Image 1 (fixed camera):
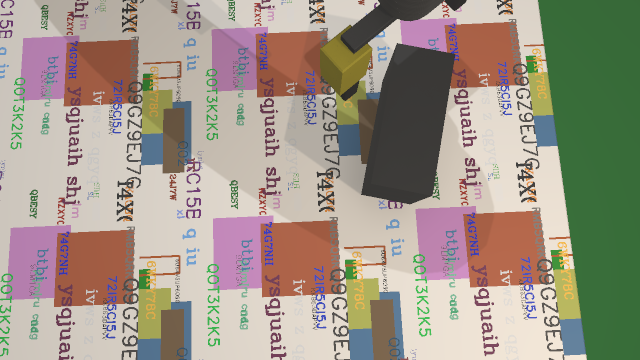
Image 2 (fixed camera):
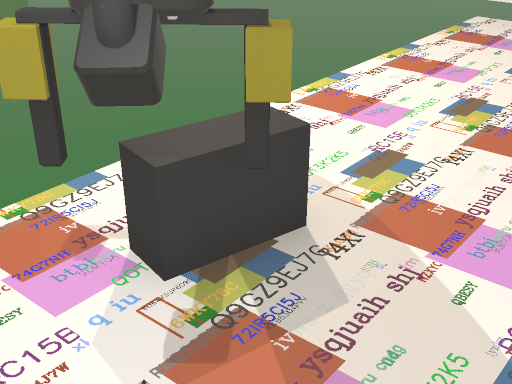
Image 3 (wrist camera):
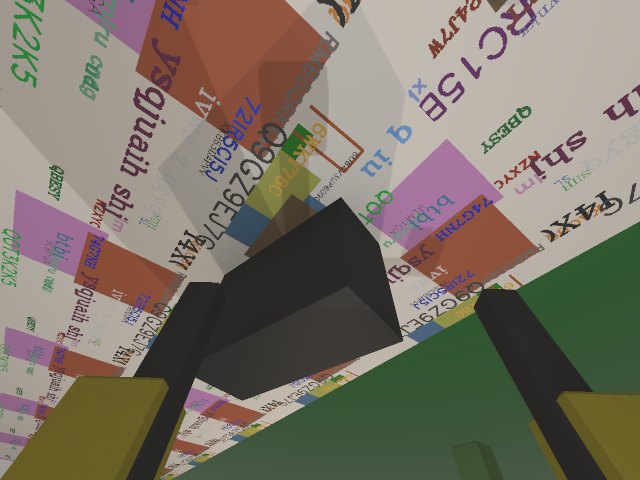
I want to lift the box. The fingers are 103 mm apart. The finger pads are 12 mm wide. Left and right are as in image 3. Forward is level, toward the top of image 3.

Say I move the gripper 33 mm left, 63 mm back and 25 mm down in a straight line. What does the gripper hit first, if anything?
The box
